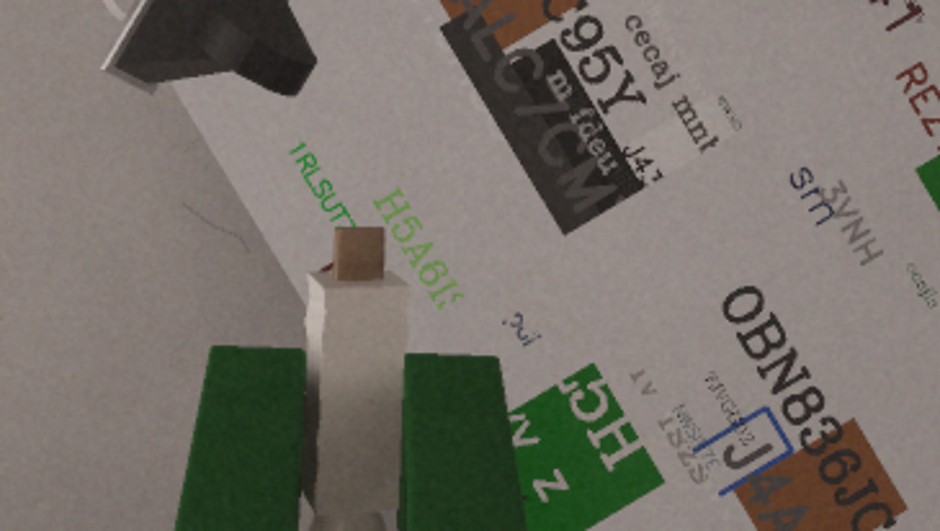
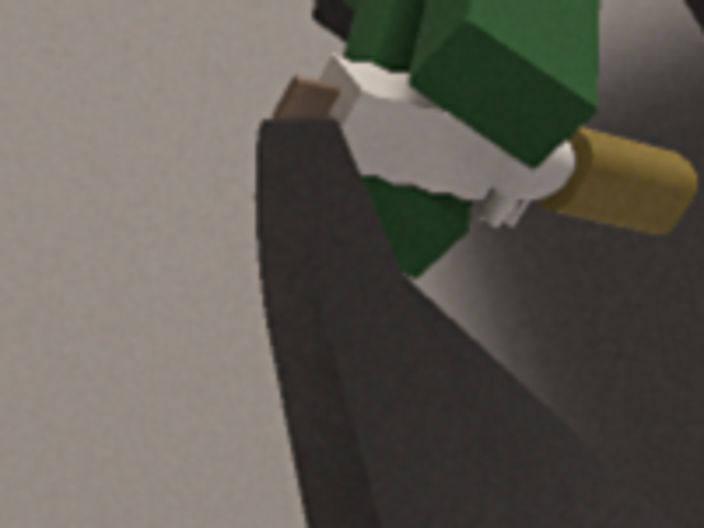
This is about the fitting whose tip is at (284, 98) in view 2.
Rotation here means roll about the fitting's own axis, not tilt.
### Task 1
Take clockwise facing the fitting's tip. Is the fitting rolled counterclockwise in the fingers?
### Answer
yes
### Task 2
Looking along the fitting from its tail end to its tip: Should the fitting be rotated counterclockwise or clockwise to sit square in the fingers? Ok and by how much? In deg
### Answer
counterclockwise, 16°
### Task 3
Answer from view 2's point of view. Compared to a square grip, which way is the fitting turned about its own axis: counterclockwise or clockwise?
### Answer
counterclockwise
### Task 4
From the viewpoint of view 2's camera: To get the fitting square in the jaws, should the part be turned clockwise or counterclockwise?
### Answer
clockwise
